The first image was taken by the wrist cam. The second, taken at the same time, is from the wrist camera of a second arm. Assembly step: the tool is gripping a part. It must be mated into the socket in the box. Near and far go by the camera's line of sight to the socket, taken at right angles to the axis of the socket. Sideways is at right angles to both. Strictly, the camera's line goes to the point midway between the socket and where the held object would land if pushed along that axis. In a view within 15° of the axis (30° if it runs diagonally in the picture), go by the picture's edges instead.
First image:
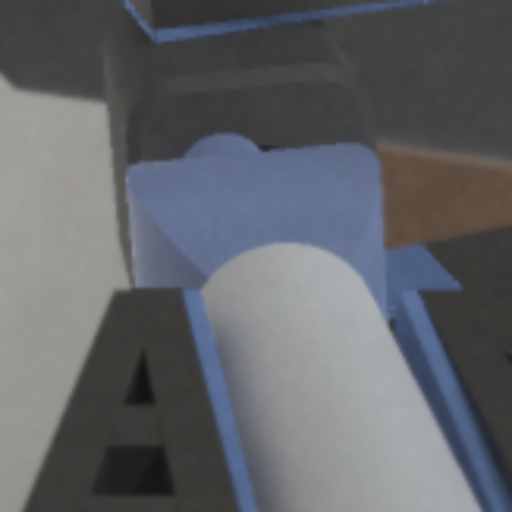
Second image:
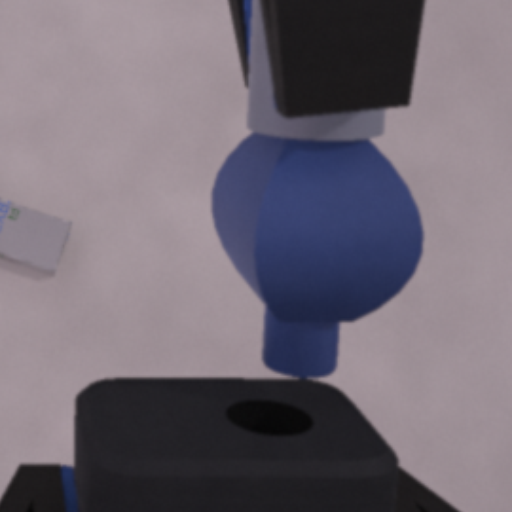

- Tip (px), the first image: [222, 173]
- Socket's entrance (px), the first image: [261, 191]
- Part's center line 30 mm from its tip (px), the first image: [333, 457]
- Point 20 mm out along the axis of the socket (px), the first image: [333, 356]
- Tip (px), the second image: [298, 364]
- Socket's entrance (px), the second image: [269, 417]
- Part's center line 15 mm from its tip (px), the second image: [310, 178]
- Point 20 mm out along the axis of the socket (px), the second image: [284, 160]
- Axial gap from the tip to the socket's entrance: 3.1 mm
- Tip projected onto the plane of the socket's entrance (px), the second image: [296, 401]
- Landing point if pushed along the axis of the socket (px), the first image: [214, 153]
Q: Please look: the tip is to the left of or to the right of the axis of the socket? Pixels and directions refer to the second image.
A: Right
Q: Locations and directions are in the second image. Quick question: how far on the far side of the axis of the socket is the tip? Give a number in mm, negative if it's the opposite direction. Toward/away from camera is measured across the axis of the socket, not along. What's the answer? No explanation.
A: 3.6
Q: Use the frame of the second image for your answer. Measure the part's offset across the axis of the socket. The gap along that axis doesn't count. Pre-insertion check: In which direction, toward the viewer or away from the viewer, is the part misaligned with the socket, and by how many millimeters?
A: Away from the viewer, 3.6 mm
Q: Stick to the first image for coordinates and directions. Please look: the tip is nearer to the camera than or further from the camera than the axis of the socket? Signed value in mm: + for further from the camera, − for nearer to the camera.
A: -3.7
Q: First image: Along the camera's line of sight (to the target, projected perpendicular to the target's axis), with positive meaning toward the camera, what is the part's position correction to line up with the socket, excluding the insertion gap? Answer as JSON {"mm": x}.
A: {"mm": -3.7}
